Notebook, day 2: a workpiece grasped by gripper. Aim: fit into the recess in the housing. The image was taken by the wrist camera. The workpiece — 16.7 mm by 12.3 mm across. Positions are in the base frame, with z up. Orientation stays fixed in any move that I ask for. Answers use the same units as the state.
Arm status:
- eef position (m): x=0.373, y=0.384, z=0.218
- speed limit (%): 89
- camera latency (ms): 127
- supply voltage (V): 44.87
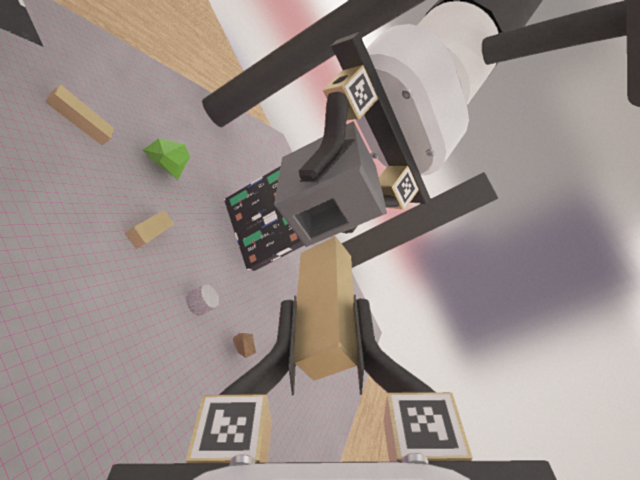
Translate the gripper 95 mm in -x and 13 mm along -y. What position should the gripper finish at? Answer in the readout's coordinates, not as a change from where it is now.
x=0.278, y=0.371, z=0.218
